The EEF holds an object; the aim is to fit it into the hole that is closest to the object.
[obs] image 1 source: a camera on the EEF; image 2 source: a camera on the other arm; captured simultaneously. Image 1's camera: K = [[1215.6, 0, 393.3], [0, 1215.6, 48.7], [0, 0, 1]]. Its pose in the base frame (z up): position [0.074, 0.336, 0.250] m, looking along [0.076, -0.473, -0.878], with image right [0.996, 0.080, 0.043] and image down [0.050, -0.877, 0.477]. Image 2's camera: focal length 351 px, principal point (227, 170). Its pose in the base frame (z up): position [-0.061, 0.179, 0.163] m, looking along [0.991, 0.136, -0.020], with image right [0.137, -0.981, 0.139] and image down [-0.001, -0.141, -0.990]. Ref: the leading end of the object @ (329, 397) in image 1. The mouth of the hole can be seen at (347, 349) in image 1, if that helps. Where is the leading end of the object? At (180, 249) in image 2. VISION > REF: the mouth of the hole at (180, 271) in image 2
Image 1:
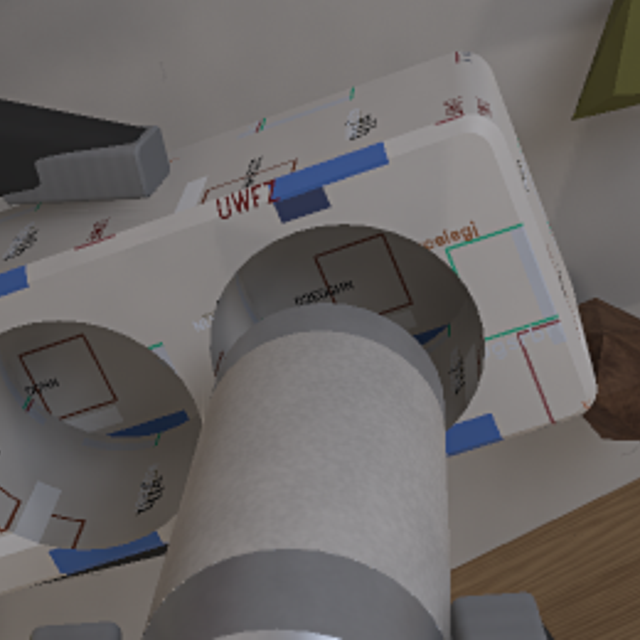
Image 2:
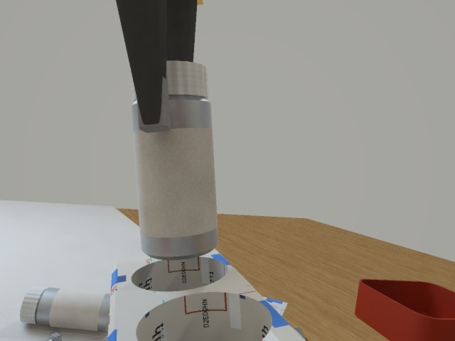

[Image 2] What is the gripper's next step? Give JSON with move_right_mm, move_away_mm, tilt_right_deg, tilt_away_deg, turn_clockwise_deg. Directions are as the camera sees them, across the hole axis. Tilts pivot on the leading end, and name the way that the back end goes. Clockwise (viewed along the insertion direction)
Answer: {"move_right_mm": -0.8, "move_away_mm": 2.1, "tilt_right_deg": 0, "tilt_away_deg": 0, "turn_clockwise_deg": 0}
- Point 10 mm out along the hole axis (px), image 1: (343, 388)
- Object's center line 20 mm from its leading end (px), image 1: (318, 490)
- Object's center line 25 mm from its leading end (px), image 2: (177, 189)
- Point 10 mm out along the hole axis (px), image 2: (178, 248)
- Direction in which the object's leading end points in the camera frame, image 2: [0.05, 1.00, 0.07]
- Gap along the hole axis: 10 mm
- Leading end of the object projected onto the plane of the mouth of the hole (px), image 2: (182, 273)
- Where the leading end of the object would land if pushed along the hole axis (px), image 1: (334, 357)
